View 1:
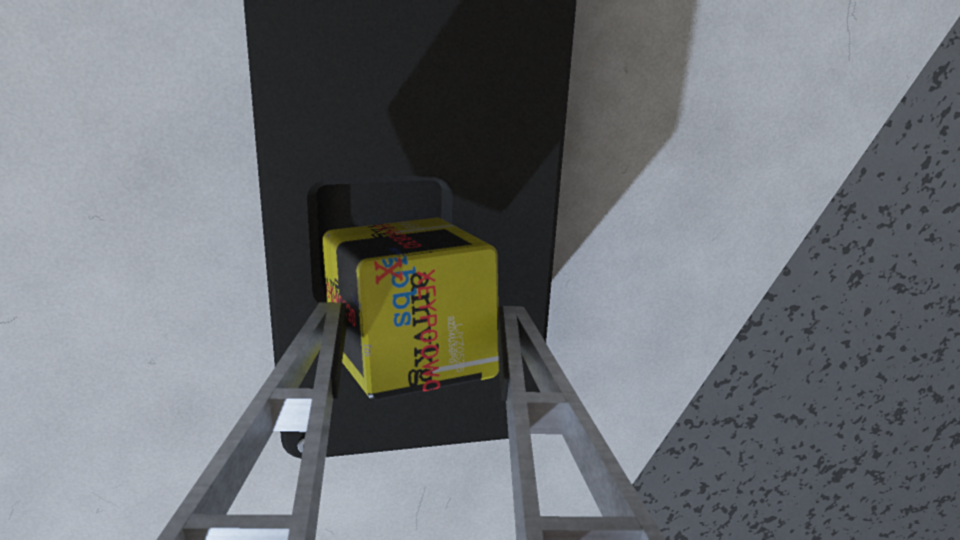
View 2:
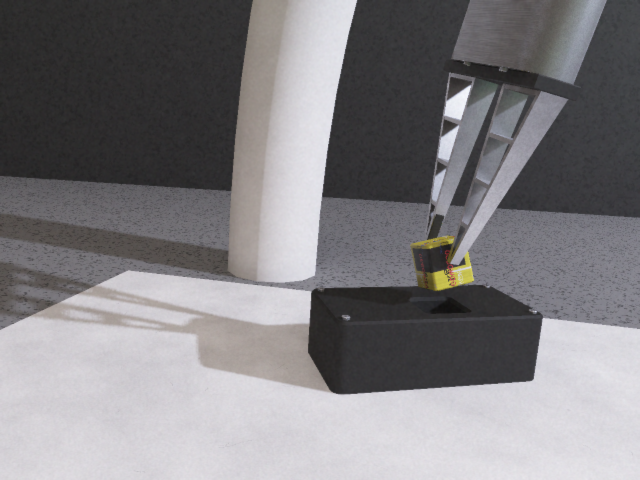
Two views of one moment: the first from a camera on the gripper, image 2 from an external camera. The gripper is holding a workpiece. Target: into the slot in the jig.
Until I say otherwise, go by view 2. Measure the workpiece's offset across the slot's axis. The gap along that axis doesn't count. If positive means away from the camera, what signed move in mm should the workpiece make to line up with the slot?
-1.2 mm

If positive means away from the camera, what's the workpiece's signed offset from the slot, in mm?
+1.2 mm

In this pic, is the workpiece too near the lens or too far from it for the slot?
Too far

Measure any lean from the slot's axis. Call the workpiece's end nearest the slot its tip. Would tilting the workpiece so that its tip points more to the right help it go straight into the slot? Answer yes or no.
no

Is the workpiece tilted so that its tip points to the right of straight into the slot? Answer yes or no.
yes

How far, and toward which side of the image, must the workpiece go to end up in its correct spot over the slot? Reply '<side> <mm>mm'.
left 2.5mm

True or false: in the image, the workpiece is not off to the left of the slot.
True

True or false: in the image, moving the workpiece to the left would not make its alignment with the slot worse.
True

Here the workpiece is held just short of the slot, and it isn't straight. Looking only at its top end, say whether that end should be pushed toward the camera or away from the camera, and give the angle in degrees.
Toward the camera, 4°

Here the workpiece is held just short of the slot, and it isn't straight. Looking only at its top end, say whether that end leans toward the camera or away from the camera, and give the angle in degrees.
Away from the camera, 4°
